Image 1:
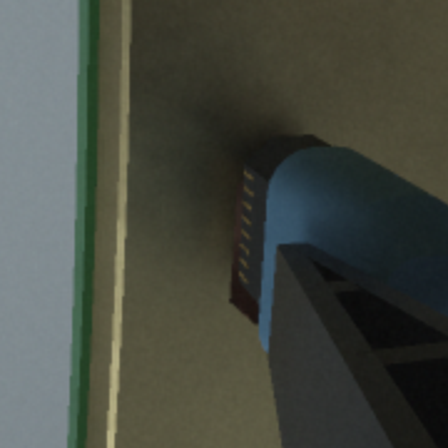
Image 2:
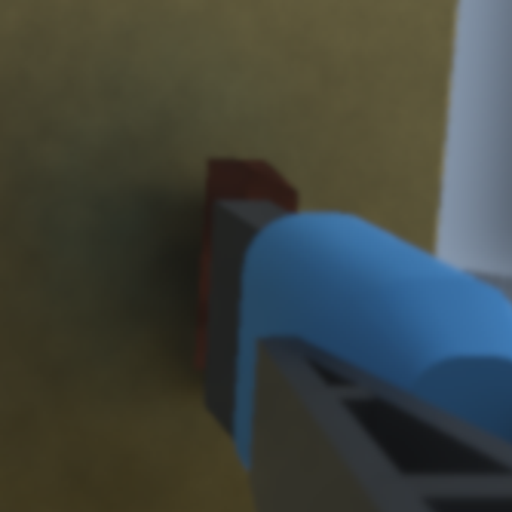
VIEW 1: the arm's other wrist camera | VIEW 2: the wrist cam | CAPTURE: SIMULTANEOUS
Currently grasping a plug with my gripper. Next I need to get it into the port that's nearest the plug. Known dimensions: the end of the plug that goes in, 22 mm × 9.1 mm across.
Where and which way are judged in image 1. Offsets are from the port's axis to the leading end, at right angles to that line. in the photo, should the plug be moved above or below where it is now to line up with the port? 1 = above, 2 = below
2

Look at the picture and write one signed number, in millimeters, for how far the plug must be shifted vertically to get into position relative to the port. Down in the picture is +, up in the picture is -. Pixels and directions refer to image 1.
+3.6 mm
